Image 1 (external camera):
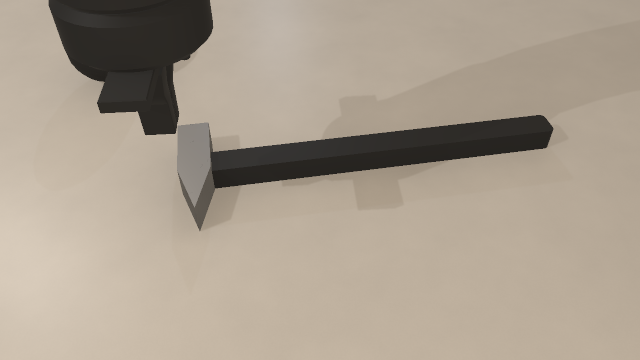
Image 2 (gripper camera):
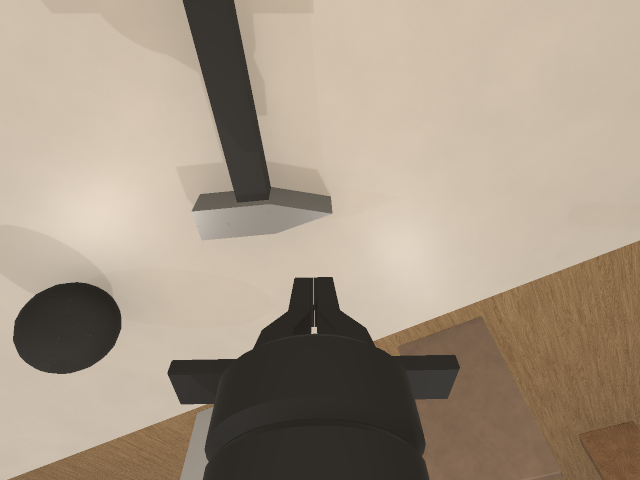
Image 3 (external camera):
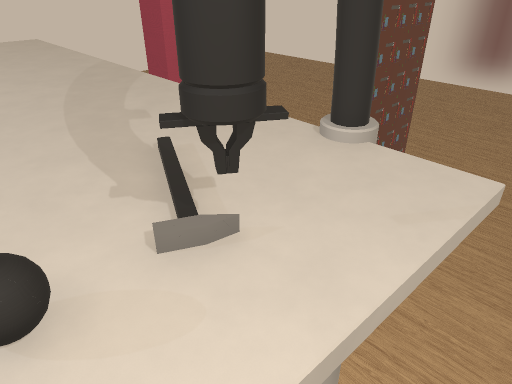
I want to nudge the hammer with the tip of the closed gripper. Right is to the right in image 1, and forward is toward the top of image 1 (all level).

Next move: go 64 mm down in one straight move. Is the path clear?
No.
